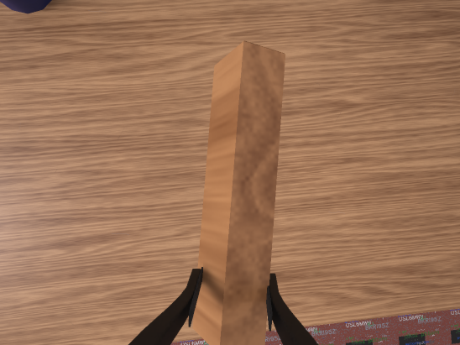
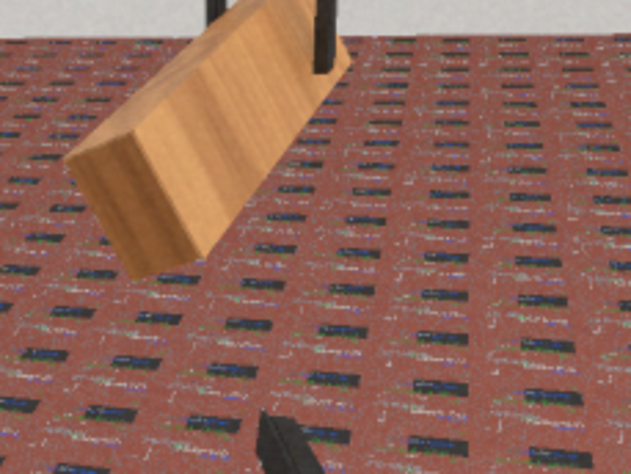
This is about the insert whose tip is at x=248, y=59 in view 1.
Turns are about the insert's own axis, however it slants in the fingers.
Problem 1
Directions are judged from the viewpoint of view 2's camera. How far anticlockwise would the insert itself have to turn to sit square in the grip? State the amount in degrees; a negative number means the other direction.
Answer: -25
